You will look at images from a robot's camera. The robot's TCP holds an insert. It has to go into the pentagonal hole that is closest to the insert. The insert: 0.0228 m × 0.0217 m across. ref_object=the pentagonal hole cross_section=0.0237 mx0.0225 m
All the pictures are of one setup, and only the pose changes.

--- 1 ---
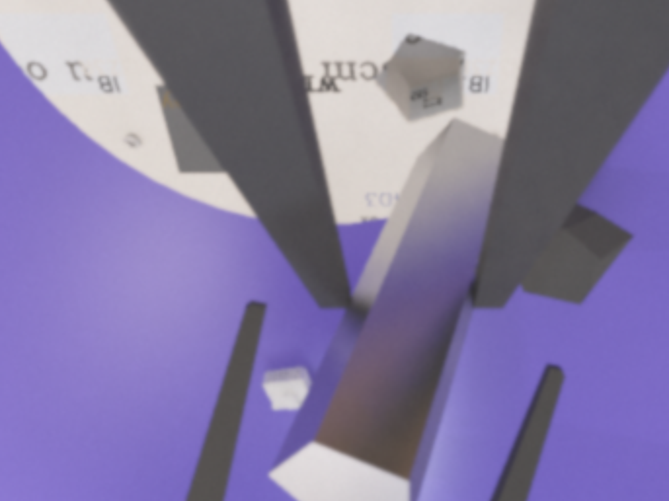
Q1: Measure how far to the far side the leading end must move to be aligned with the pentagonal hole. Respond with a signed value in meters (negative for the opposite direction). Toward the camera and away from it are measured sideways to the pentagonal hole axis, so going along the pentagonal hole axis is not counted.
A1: -0.0062
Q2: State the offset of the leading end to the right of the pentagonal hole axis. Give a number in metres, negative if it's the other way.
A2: 0.0091
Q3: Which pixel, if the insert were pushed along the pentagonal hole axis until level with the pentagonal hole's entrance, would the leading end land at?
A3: (461, 100)

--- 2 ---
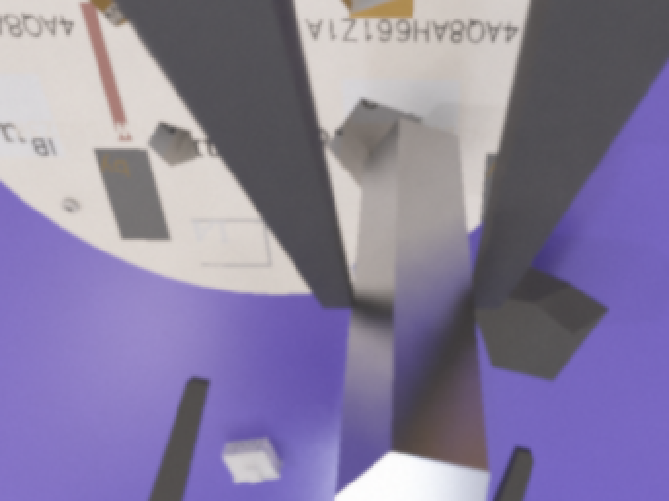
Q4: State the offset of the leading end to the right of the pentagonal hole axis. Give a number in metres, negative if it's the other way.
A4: 0.0086
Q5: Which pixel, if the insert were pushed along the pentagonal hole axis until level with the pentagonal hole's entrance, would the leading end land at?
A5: (415, 148)

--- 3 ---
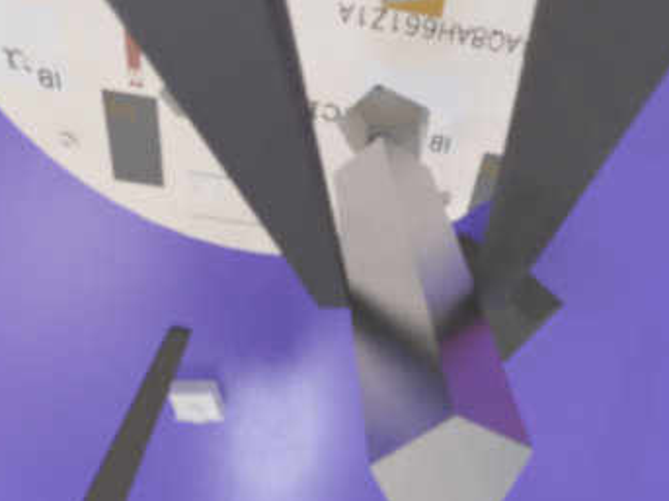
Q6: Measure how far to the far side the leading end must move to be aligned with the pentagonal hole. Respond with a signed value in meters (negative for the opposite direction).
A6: -0.0038
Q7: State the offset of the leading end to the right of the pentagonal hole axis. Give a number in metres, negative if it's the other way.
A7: -0.0003
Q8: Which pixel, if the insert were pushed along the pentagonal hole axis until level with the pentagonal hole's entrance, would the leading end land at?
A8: (384, 144)

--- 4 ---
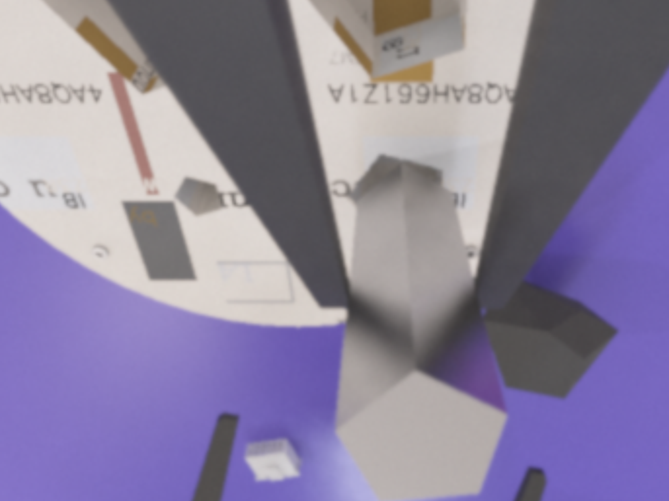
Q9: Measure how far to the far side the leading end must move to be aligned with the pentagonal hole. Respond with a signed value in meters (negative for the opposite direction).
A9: -0.0011
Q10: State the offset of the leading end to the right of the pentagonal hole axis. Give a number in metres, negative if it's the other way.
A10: 0.0018
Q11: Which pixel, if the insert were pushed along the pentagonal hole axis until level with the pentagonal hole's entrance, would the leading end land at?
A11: (406, 200)
